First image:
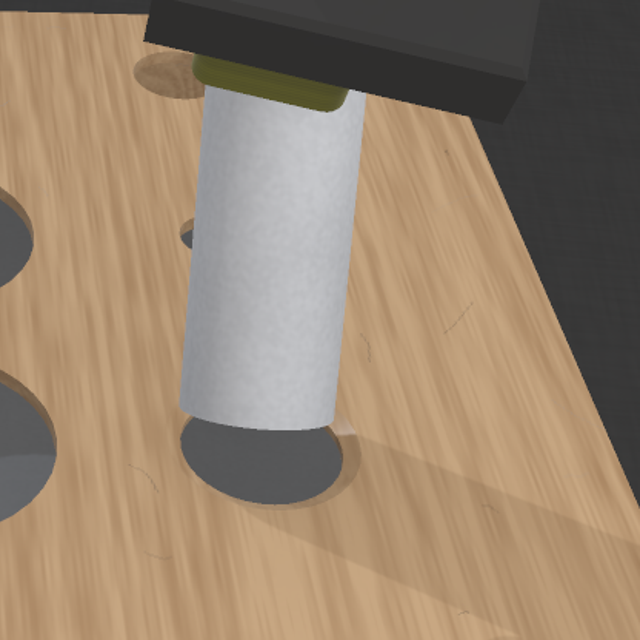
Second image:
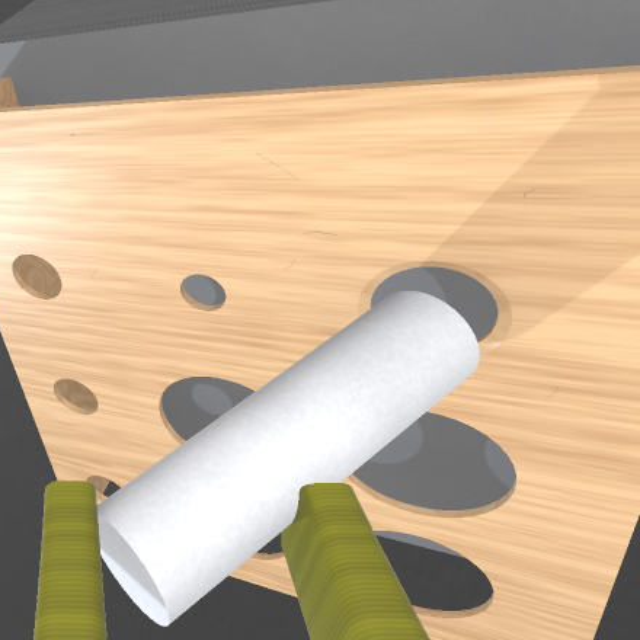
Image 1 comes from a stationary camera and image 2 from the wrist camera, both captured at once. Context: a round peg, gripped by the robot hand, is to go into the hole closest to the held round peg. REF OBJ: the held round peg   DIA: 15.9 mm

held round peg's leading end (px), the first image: (256, 411)
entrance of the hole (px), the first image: (262, 441)
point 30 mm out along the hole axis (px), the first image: (308, 205)
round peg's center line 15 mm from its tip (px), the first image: (269, 267)
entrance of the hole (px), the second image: (430, 314)
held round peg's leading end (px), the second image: (425, 336)
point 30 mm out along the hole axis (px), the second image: (407, 463)
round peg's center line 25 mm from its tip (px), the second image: (312, 423)
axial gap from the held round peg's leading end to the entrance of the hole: 3.9 mm
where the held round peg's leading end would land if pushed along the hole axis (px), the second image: (428, 320)
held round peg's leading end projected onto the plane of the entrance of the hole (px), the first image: (250, 439)
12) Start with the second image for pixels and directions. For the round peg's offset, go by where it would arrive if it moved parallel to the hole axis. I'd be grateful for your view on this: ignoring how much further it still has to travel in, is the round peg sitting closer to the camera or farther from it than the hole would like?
farther
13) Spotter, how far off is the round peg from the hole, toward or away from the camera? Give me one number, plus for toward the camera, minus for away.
-1.2 mm
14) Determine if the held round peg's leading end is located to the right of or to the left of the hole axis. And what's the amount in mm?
left, 0.2 mm
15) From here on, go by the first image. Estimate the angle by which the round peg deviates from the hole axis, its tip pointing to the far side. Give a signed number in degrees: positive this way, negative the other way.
-27.6
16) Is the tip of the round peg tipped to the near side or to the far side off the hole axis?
near side
